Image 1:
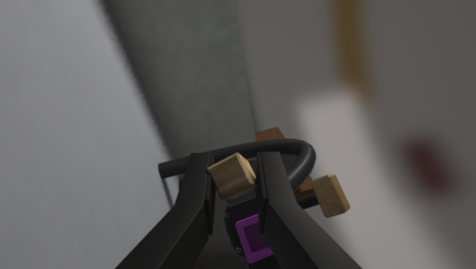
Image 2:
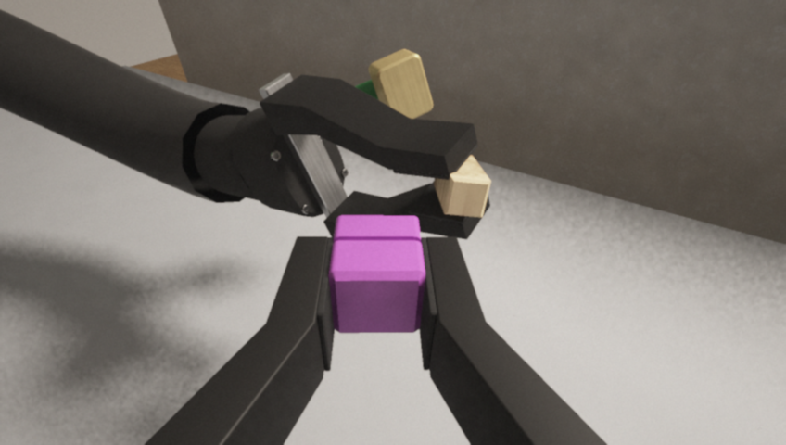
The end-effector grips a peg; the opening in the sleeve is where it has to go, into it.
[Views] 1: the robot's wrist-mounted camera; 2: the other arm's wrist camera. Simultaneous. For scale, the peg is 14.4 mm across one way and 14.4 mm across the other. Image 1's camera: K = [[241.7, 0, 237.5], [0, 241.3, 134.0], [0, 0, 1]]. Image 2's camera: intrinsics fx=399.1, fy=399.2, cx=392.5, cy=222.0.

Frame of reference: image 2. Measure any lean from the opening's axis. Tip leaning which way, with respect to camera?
Toward the camera.

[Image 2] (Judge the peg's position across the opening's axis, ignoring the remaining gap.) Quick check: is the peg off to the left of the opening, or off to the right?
It's off to the right.

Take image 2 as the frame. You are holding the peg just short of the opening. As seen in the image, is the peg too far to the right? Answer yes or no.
Yes

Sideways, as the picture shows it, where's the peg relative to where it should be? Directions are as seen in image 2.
Too far right

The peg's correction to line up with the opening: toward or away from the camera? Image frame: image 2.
Toward

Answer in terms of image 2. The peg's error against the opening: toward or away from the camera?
Away

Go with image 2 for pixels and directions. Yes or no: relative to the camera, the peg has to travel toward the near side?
Yes

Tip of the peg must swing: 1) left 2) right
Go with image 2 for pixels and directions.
1
